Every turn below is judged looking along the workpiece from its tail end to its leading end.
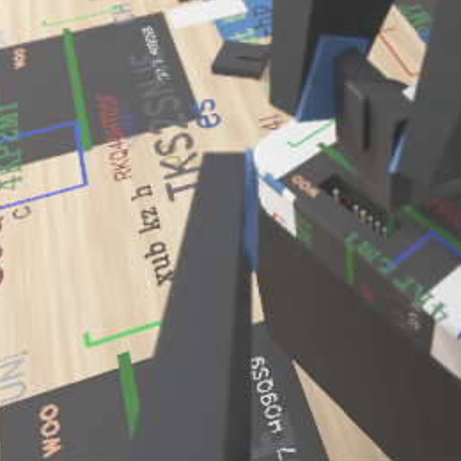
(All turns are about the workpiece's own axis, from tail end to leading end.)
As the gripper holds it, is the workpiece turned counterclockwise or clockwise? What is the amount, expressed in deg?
22° clockwise
